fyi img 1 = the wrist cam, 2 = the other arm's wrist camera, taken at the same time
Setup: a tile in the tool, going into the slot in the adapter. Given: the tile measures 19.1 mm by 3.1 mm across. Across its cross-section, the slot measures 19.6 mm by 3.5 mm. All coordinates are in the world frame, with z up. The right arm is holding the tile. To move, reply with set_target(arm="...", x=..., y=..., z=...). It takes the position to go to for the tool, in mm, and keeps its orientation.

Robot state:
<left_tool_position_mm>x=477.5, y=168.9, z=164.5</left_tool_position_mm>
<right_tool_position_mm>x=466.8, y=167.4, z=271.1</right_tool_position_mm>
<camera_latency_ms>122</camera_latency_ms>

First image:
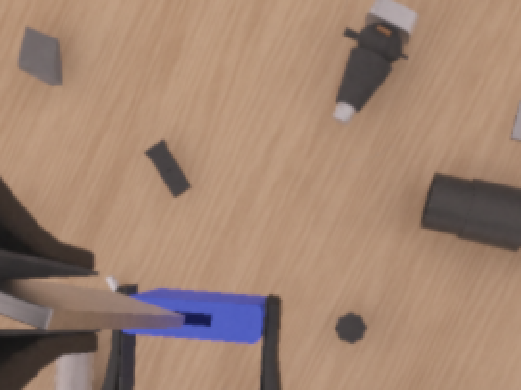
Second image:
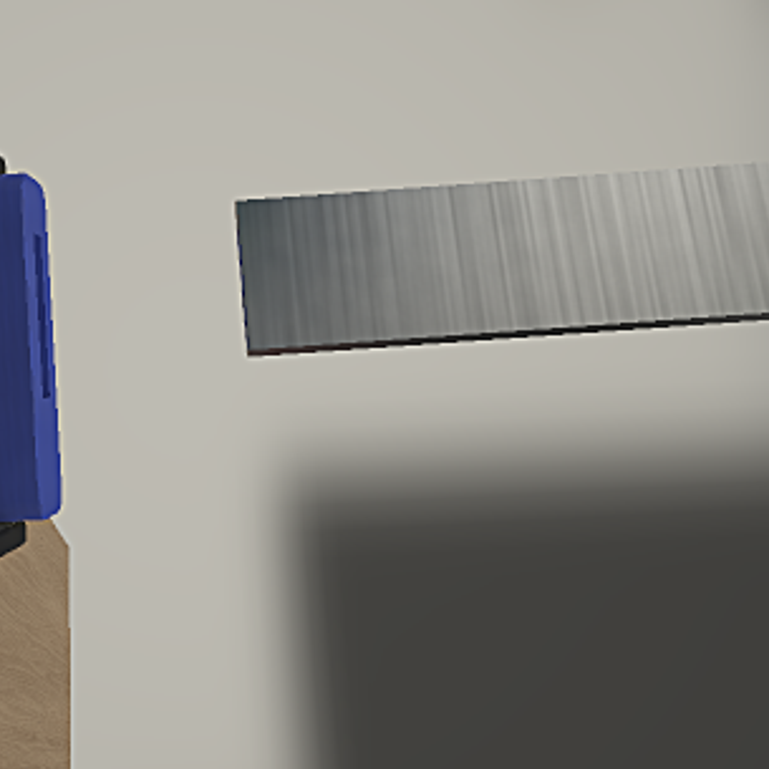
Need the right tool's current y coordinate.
167.4 mm
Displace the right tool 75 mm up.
set_target(arm="right", x=466.8, y=167.4, z=346.1)
